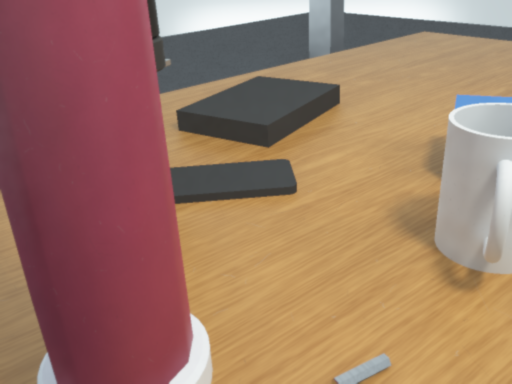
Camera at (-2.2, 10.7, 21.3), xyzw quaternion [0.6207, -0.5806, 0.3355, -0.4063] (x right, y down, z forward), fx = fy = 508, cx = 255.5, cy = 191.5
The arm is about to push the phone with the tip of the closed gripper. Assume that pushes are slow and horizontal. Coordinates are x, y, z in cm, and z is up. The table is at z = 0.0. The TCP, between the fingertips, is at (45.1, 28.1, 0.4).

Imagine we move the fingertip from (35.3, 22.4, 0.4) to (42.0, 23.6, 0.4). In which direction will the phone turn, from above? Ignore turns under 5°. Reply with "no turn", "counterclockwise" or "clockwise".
clockwise
